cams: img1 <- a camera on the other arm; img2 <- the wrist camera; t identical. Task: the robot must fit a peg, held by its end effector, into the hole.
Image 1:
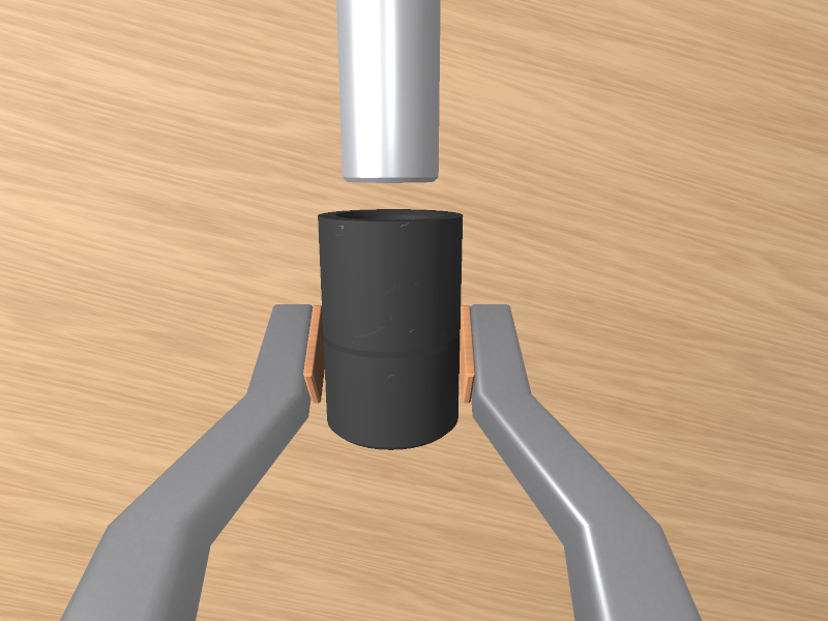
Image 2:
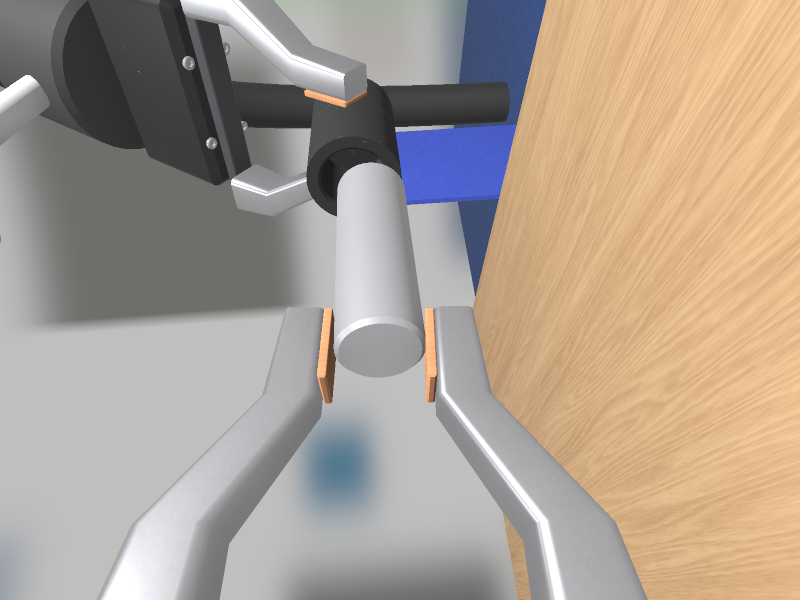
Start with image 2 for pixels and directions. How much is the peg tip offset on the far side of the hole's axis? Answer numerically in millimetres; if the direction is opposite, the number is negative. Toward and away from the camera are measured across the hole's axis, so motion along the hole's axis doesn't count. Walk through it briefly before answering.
Image 2: leading end at (371, 190), hole at (354, 180)
Image 1: leading end at (390, 181), hole at (390, 214)
Let g be the gap along the axis, d the offset away from image 2's camera, and s the offset to the right in image 2
s ≈ 5.3 mm
In image 2 it looks 3.2 mm out along the axis: 0.53 g + 0.85 d - 0.02 s = 3.2
In image 1 it looks 7.3 mm out along the axis: 1.0 g - 0.01 d + 0.08 s = 7.3
Solving: g = 6.9 mm, d = -0.4 mm
So: -0.4
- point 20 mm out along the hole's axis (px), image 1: (389, 118)
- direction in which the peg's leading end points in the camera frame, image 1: [0.00, 0.97, 0.26]
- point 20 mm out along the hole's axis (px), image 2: (355, 215)
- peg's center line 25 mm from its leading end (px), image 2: (373, 238)
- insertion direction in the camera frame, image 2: [-0.07, -0.70, 0.71]
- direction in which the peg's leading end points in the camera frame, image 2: [-0.07, -0.70, 0.71]
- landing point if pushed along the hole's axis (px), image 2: (370, 179)
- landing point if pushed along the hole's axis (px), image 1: (390, 212)
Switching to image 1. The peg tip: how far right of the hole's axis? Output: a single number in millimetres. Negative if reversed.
0.0
